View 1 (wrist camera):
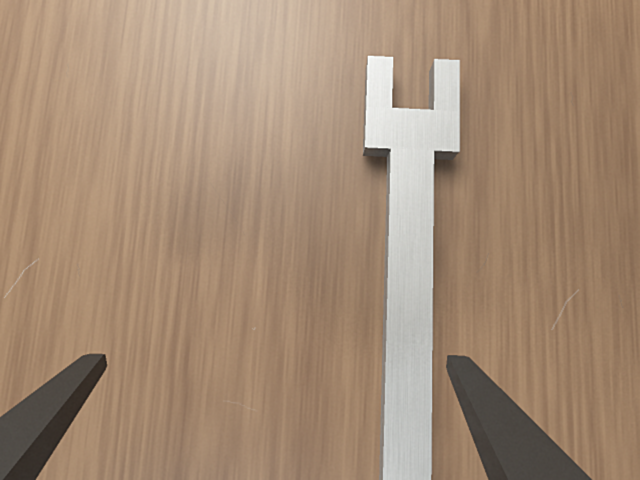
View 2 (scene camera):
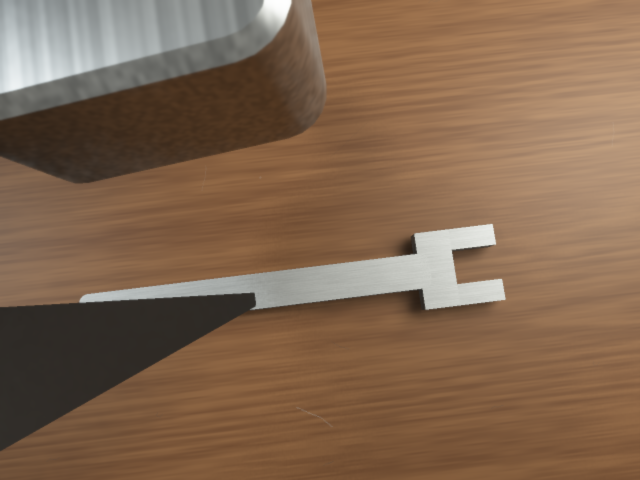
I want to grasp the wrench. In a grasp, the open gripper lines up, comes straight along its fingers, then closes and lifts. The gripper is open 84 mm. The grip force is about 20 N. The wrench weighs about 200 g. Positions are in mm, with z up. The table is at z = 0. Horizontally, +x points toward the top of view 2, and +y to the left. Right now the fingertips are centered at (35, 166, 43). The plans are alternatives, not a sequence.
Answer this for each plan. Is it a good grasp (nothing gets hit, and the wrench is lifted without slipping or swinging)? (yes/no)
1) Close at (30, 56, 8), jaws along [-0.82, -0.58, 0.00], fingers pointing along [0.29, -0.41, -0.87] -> no
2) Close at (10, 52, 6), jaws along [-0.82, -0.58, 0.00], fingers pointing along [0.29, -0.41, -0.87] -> no
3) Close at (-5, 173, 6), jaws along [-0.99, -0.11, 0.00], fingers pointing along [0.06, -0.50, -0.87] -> yes
